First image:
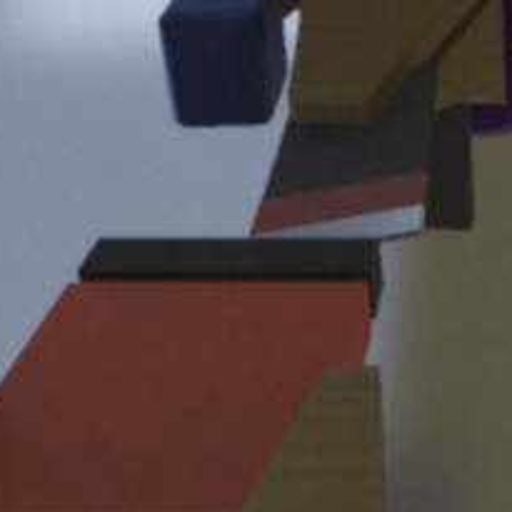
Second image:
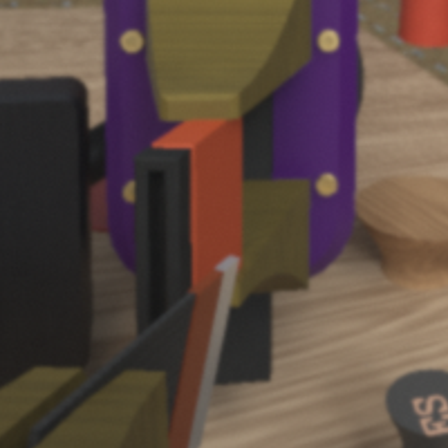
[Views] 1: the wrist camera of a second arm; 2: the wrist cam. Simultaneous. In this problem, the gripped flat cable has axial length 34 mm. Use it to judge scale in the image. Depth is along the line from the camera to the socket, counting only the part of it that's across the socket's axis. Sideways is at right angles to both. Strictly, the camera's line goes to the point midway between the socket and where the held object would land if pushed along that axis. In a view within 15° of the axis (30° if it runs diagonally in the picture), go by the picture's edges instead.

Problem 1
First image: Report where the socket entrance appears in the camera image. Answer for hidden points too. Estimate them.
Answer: (245, 258)

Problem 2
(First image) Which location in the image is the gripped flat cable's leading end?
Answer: (331, 248)

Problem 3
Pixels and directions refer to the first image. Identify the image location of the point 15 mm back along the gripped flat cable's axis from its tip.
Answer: (349, 163)

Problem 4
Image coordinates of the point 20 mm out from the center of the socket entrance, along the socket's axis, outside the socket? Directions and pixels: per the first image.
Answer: (298, 140)

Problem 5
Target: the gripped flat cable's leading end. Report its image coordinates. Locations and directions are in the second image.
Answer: (215, 351)

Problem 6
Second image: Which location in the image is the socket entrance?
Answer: (156, 257)

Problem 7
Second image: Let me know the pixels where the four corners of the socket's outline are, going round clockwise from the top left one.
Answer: (146, 171), (163, 172), (165, 342), (148, 341)

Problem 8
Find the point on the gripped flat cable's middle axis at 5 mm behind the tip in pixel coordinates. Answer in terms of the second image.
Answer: (194, 373)

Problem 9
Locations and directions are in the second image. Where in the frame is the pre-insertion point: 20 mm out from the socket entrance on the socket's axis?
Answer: (82, 334)

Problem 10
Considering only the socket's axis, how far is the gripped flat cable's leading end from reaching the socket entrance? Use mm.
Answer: 16.7 mm

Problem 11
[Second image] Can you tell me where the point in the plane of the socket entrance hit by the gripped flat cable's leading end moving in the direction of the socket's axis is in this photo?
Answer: (256, 284)

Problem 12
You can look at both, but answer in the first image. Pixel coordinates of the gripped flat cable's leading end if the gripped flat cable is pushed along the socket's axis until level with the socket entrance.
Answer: (294, 359)

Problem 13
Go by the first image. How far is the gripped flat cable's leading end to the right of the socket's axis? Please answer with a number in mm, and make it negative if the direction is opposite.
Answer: 8.2

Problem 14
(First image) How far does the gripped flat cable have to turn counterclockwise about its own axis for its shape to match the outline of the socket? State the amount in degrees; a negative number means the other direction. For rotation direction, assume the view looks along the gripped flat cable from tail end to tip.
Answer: 11

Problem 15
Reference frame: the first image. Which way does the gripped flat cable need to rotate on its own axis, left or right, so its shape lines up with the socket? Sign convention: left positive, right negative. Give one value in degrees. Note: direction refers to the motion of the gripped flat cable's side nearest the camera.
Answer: -11

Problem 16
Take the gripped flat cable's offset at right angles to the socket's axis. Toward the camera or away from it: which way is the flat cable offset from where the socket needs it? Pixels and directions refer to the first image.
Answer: Away

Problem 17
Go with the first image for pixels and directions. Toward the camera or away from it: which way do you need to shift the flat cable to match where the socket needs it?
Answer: Toward

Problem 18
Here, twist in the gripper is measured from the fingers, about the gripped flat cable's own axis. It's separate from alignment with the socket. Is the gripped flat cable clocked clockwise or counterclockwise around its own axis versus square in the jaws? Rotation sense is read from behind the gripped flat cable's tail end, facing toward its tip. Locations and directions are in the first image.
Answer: clockwise

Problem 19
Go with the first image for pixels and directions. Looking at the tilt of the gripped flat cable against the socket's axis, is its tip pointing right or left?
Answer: right

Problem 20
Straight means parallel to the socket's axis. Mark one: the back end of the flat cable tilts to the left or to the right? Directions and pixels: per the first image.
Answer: left

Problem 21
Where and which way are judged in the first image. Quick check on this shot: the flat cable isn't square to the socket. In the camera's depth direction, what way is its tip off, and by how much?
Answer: Away from the camera, 4°
